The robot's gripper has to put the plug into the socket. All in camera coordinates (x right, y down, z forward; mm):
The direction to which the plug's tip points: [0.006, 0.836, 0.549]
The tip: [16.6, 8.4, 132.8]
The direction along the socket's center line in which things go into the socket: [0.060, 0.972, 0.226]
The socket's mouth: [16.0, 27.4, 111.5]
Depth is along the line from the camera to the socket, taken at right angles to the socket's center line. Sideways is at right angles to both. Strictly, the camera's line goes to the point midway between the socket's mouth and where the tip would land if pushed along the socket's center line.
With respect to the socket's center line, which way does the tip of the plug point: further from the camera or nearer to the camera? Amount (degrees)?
19.8 deg further
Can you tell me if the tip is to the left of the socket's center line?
yes
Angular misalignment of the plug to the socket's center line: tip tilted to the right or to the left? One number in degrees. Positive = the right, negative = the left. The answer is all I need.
-5.2
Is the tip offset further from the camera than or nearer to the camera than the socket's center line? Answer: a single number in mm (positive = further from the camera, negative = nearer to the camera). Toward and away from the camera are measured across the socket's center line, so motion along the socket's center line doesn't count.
25.0
